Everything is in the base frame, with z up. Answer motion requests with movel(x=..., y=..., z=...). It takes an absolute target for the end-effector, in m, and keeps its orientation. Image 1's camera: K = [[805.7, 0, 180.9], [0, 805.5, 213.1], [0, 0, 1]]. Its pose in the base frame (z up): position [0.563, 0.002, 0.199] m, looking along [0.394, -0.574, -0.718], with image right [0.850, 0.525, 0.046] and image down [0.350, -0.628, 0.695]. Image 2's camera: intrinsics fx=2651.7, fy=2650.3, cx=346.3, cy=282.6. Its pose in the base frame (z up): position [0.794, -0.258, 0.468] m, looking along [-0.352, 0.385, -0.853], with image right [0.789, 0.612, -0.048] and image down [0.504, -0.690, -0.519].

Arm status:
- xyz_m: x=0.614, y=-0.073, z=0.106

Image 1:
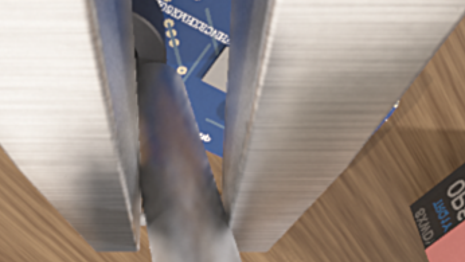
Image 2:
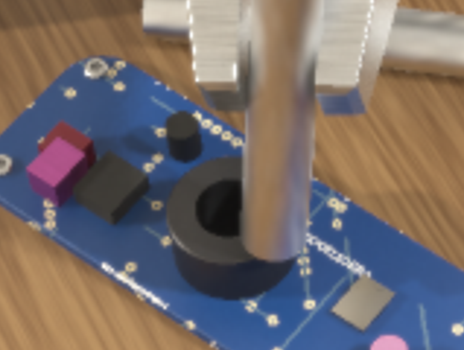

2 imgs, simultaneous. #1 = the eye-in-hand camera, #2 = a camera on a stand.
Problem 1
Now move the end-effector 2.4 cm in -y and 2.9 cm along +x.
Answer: movel(x=0.643, y=-0.097, z=0.106)
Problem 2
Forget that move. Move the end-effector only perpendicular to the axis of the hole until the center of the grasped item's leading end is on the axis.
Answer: movel(x=0.603, y=-0.072, z=0.106)
